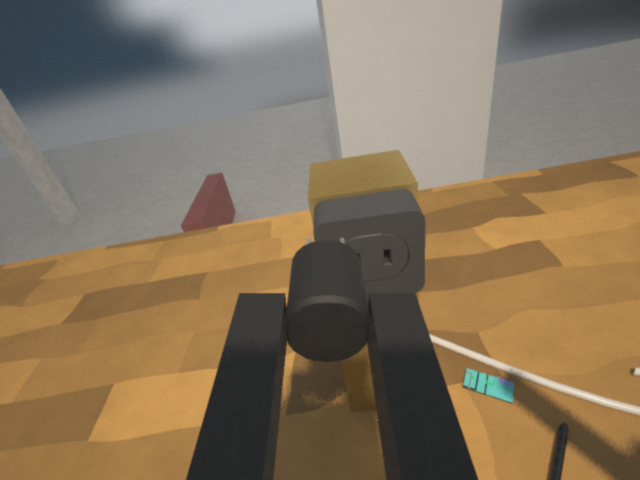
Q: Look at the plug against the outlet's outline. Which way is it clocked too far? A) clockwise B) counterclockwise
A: A
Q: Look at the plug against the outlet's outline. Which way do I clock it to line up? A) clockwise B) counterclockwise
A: B
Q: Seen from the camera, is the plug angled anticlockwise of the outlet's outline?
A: No
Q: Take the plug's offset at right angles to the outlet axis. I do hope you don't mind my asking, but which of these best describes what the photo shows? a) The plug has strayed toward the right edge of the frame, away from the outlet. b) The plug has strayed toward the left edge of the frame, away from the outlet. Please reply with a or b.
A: b
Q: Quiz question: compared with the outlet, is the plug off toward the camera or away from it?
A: Toward it
